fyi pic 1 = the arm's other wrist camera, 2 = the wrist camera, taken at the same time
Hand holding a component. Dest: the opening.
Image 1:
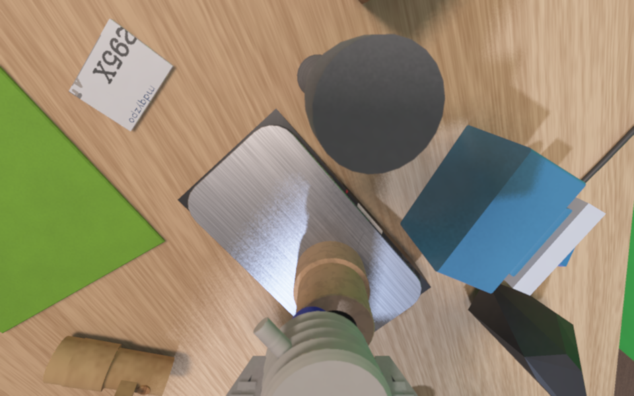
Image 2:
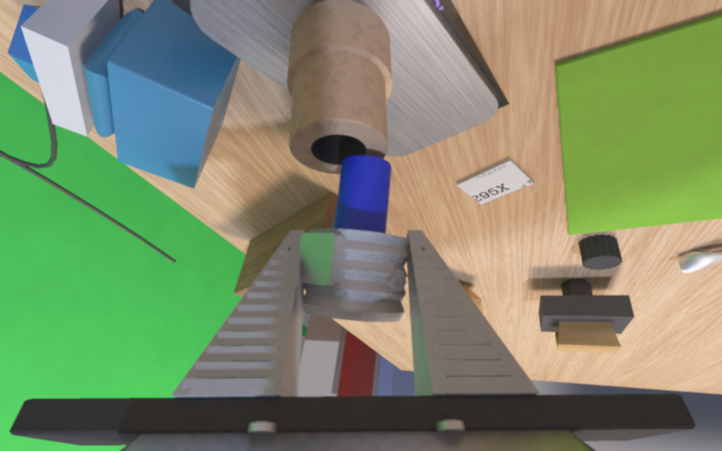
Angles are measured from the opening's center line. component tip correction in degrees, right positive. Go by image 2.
-6
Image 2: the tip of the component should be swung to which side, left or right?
left
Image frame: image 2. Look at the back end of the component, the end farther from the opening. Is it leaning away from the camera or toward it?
Away
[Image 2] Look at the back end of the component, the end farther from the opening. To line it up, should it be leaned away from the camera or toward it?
Toward it
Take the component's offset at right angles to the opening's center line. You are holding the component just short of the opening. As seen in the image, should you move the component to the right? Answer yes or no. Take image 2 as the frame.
No
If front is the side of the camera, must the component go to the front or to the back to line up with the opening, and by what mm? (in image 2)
To the front, 3.0 mm.
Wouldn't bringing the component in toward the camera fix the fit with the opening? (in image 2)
Yes
